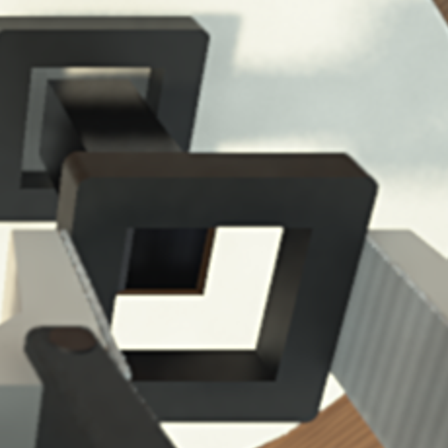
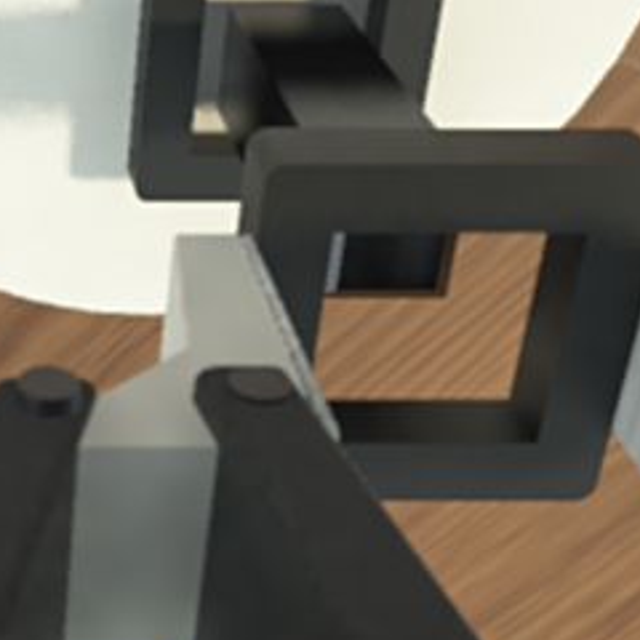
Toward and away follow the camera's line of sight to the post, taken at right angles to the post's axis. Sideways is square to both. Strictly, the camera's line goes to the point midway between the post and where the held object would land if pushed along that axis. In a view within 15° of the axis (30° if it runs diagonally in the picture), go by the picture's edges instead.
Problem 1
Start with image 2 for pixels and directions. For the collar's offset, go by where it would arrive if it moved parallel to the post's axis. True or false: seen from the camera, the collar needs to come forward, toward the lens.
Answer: True
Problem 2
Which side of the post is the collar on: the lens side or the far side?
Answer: the far side
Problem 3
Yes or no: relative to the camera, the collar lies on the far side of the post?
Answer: Yes
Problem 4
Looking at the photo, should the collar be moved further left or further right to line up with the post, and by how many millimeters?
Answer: Further right, 1.0 mm
